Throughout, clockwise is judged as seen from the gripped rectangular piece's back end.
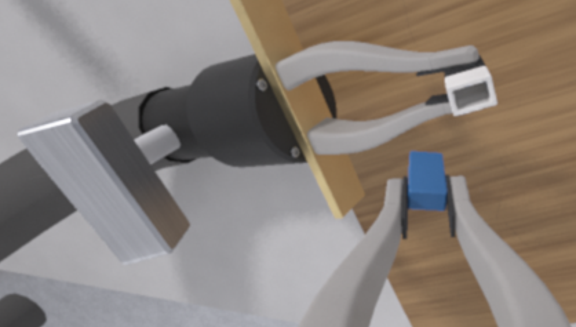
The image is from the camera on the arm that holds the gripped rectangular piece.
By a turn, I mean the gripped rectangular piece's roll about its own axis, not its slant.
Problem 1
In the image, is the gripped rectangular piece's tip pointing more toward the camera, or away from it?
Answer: away

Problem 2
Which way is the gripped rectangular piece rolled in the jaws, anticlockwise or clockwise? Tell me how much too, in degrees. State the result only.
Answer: 7 degrees clockwise
